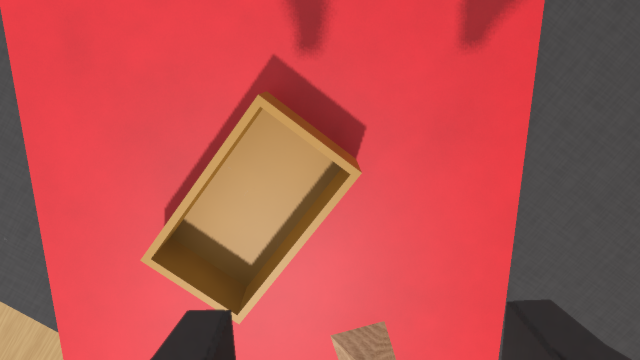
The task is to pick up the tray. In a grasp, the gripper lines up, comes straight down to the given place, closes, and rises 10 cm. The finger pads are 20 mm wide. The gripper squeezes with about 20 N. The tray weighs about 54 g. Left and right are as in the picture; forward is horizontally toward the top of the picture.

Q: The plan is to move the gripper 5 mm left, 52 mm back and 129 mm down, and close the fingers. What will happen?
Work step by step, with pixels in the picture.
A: Open fingertips: [274, 281] and [390, 278]
Their height above the table: 16 mm
Way in: a finger hits the tray at [270, 285].
Answer: A finger hits the tray on the way in.
